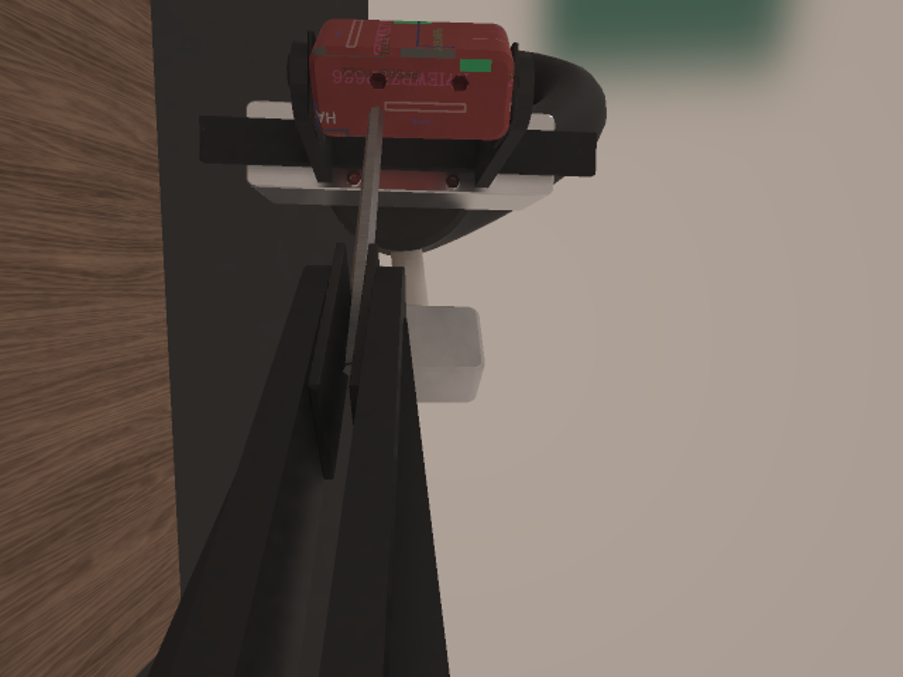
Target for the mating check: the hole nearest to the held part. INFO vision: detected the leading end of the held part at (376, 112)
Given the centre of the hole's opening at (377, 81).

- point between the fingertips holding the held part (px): (361, 290)
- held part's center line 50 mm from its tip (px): (362, 271)
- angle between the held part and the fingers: 5.3°
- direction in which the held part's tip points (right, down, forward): [-0.03, -0.74, 0.67]
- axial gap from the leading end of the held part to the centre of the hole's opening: 7.6 mm
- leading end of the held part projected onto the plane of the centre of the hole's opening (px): (379, 98)
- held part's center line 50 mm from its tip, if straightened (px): (353, 248)

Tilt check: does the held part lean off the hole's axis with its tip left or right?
left

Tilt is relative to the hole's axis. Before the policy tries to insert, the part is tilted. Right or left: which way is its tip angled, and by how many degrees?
Left, 2.3 degrees

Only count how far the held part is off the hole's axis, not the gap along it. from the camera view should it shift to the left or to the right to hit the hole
to the left

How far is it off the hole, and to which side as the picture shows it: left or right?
0.9 mm to the right

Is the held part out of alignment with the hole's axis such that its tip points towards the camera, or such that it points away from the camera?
towards

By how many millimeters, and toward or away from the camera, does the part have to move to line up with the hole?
3.6 mm toward the camera.

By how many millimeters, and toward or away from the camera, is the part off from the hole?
3.6 mm away from the camera.
